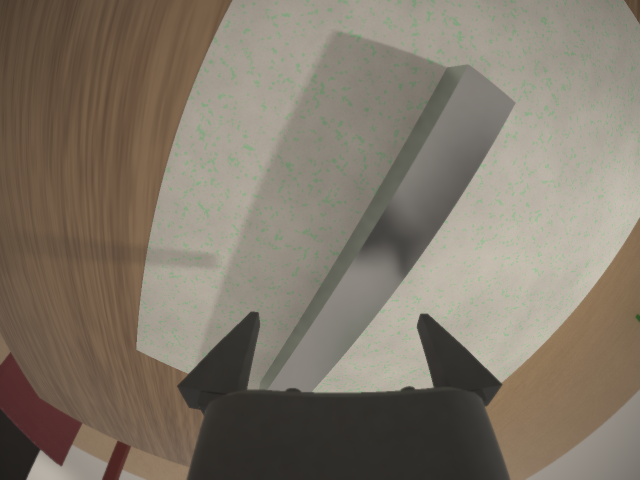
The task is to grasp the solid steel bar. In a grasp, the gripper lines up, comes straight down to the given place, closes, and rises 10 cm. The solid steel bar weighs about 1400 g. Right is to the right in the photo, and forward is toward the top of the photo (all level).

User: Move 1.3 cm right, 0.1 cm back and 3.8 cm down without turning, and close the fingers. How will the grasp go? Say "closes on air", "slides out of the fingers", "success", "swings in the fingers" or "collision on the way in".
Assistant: swings in the fingers

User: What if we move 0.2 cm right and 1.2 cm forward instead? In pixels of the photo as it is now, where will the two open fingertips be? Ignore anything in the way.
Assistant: (260, 297) and (427, 299)

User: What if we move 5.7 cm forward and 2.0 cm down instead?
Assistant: (255, 188) and (426, 193)

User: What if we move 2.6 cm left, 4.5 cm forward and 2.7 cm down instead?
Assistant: (209, 207) and (366, 209)

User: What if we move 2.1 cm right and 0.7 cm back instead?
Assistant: (304, 329) and (453, 326)

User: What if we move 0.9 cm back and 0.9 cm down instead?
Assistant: (264, 320) and (411, 321)

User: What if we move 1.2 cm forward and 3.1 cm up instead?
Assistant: (241, 349) and (442, 350)
